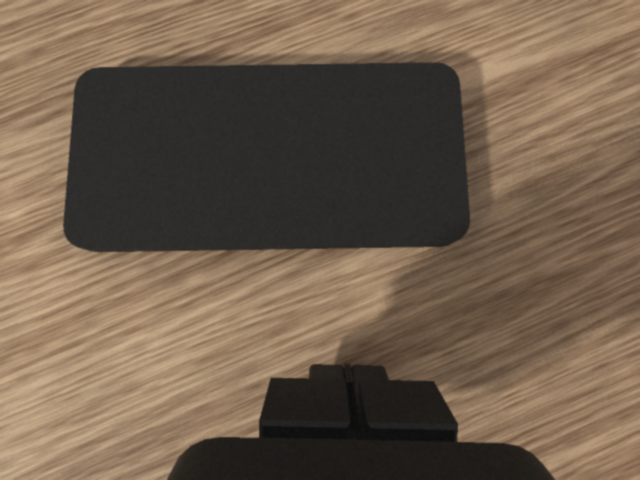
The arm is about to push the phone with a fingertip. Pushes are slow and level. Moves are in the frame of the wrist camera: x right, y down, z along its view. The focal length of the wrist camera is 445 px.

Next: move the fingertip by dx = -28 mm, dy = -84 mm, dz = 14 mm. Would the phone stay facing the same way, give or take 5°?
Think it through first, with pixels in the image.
The push goes from [346, 393] to [272, 163].
In the image, it goes mostly up.
The center of mass is at [268, 156].
The push's line passes through the center of mass.
Pushing up, through the center of mass, slides it with almost no turn.
Answer: Yes
